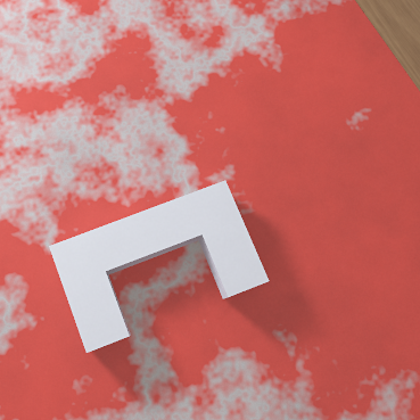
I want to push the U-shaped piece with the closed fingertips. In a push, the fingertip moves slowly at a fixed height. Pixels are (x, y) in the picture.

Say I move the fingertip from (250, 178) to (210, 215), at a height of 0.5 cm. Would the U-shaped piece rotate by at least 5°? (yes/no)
no
